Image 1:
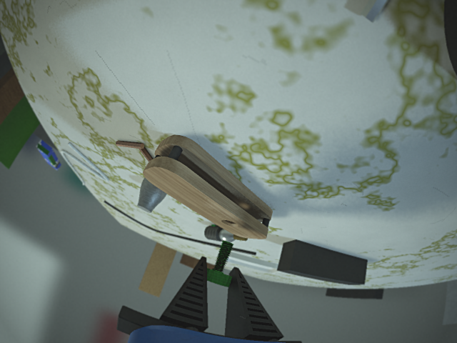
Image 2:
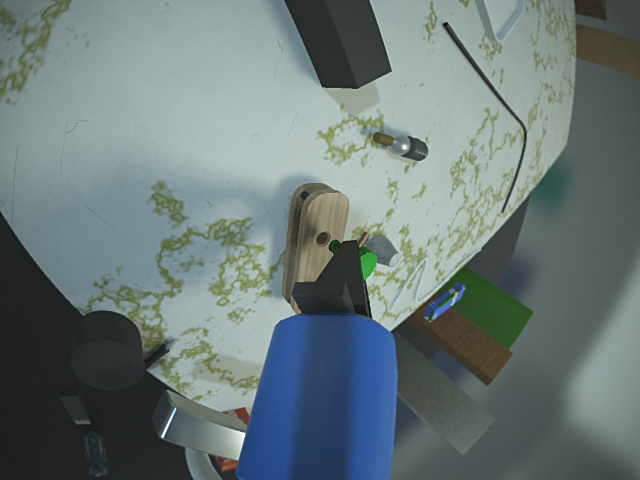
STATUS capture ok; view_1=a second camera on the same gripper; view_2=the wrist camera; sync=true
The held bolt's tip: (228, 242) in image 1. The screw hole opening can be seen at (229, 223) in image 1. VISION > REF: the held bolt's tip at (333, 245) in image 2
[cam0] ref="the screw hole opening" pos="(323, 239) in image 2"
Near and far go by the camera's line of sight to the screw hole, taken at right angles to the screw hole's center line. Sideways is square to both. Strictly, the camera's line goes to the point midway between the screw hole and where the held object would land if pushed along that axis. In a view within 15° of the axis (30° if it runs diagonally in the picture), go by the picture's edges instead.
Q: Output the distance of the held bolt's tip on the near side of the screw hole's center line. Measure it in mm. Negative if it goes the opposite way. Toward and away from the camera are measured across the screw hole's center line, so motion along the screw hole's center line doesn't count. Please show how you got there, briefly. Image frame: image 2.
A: Image 2: tip at (333, 245), screw hole at (323, 239)
Image 1: tip at (228, 242), screw hole at (229, 223)
Let g be the gap along the axis, d the offset away from image 2's camera, and s the offset downward in image 2
s ≈ -1.0 mm
In image 2 it looks 6.7 mm out along the axis: 0.71 g + 0.7 d = 6.7
In image 1 it looks 2.8 mm across the axis (right is positive): -0.99 d - 0.14 s = 2.8
Solving: g = 12.1 mm, d = -2.7 mm
=> 2.7
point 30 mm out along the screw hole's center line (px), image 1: (214, 267)
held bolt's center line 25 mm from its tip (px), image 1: (214, 279)
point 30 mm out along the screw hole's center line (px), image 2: (353, 263)
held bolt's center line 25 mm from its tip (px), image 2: (362, 266)
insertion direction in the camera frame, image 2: [-0.54, -0.45, 0.71]
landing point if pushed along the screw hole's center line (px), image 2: (321, 236)
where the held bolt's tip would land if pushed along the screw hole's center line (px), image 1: (233, 225)
